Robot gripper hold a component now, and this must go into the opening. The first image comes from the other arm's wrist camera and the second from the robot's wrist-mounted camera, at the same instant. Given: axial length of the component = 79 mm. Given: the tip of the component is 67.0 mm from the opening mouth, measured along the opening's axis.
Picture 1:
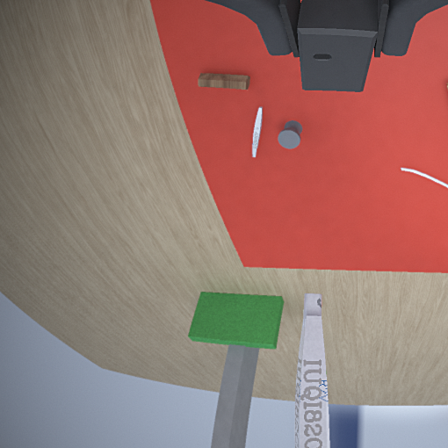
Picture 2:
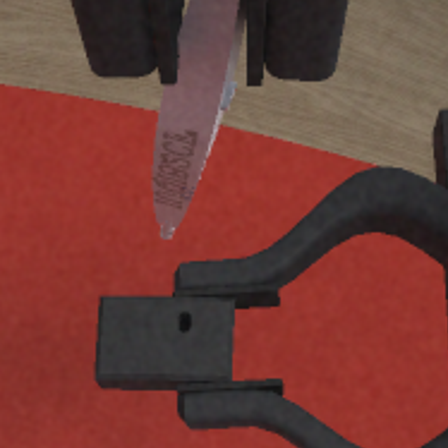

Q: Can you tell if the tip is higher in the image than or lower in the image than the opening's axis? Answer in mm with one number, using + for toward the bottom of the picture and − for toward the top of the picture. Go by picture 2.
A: 0.1
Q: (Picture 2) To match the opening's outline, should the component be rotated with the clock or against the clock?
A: against
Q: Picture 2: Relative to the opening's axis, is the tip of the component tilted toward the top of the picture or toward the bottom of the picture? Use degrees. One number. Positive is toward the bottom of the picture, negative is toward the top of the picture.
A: 2.1
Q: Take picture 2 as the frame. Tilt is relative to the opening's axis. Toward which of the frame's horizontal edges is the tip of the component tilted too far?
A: Toward the bottom edge
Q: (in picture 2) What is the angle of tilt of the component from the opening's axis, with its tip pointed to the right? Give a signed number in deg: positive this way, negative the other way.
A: -7.4
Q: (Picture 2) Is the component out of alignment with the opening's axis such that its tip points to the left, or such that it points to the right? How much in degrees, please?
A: left, 7.4 degrees
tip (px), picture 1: (313, 293)
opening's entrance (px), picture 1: (322, 57)
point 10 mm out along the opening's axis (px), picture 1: (320, 85)
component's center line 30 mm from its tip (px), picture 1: (311, 411)
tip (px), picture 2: (168, 228)
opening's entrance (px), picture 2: (184, 322)
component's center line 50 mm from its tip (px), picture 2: (199, 82)
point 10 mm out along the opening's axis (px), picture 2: (182, 311)
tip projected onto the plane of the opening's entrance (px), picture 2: (184, 322)
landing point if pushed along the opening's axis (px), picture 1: (322, 57)
